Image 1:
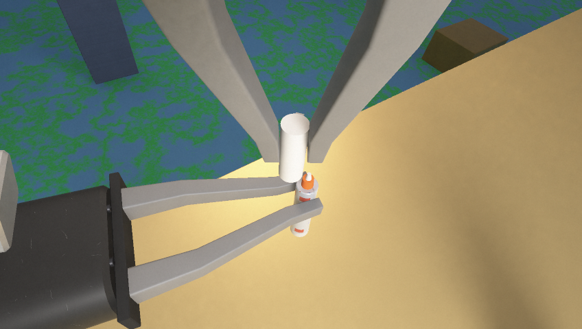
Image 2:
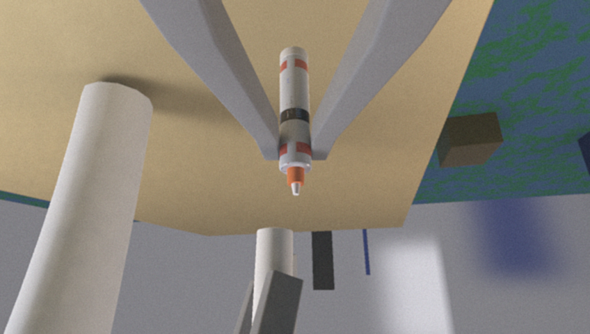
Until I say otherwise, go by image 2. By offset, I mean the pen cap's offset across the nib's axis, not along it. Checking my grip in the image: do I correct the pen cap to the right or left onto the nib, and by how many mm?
Right, 8.9 mm
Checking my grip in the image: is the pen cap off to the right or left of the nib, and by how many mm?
Left, 8.9 mm
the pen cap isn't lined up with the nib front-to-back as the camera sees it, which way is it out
forward, toward the camera
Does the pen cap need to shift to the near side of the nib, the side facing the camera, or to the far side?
far
